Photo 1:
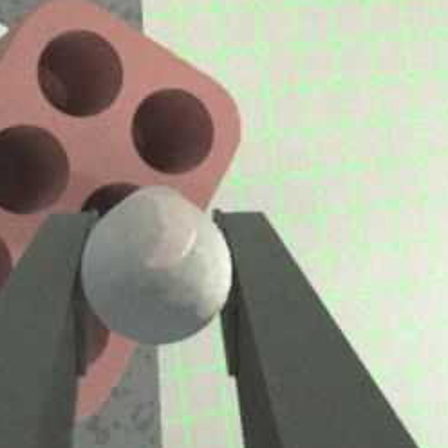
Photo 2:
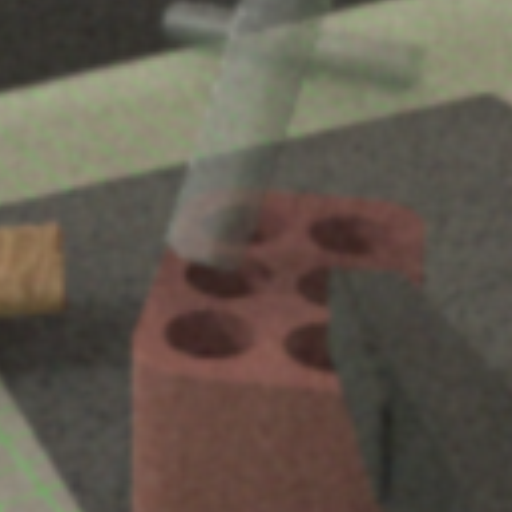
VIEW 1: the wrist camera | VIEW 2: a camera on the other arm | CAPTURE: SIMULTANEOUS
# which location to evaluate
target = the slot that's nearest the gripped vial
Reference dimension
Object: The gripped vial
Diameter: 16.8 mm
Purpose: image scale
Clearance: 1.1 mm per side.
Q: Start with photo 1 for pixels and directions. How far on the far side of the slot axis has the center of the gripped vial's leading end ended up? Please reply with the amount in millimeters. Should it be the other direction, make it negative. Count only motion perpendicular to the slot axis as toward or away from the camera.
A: 6

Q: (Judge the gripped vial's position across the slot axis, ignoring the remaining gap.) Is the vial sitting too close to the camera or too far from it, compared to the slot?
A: Too far

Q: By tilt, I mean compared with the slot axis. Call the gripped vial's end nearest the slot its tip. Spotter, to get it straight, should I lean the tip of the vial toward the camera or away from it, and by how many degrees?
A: Toward the camera, 19°

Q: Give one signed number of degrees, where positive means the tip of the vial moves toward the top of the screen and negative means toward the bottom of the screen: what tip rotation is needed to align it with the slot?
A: -3

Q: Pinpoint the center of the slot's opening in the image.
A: (120, 226)

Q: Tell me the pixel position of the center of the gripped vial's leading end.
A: (155, 226)

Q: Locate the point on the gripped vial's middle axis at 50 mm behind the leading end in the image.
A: (155, 239)

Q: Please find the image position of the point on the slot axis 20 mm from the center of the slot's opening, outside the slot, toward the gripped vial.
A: (150, 225)

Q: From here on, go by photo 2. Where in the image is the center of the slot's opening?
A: (228, 275)

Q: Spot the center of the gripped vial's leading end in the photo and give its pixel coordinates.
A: (203, 255)

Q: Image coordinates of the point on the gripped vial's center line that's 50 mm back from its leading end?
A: (276, 30)

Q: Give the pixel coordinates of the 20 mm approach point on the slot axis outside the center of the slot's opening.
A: (230, 191)

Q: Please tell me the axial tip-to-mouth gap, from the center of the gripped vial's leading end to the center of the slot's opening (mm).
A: 6 mm

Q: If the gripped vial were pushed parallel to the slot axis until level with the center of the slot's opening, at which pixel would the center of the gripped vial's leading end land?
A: (203, 280)

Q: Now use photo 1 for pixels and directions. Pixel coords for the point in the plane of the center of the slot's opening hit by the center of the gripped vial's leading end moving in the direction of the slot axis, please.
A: (146, 226)
